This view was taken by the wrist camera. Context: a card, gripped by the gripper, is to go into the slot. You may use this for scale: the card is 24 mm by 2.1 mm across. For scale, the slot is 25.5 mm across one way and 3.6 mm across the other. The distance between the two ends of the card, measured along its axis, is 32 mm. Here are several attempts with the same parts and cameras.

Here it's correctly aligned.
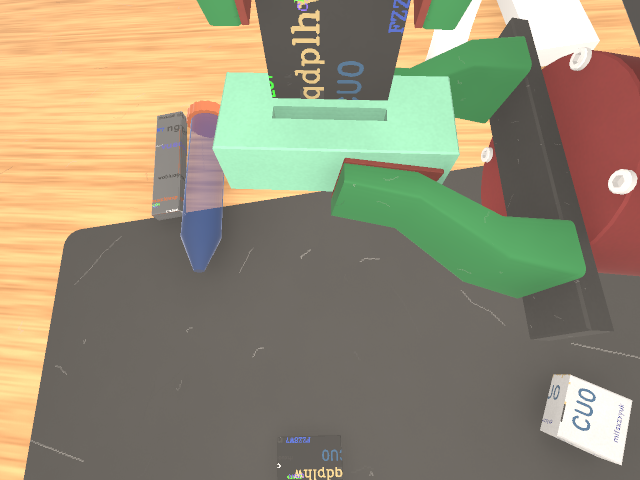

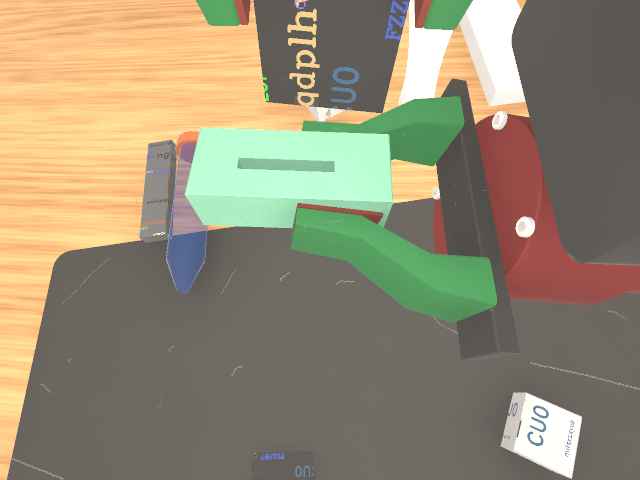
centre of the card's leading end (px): [324, 104]

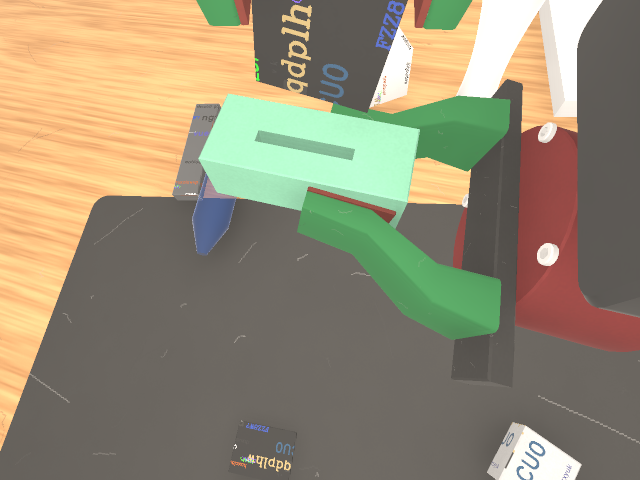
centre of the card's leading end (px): [313, 94]

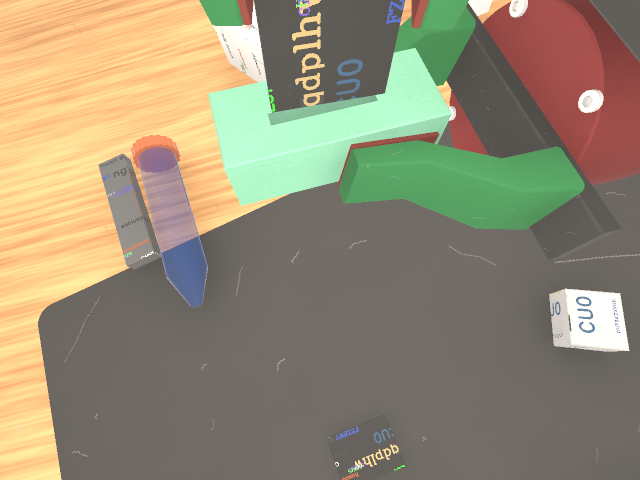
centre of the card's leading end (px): [328, 99]

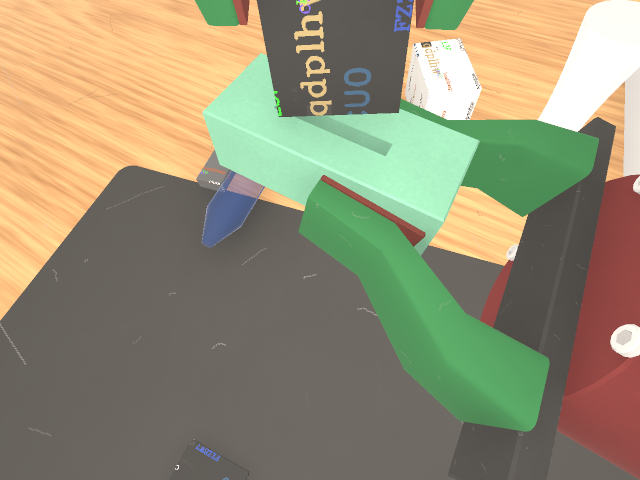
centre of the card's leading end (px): [338, 112]

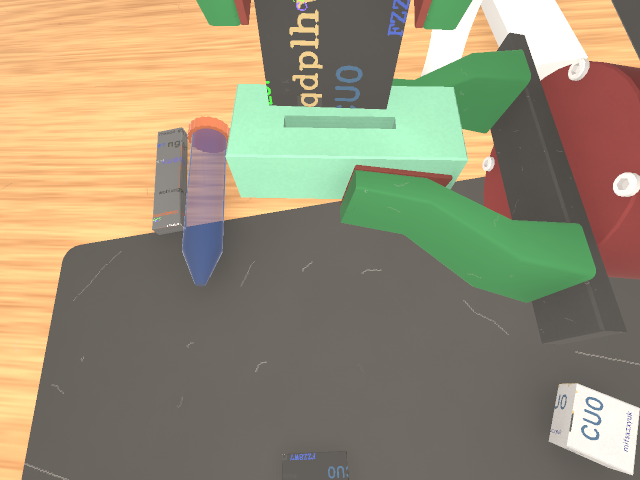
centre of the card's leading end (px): [327, 104]
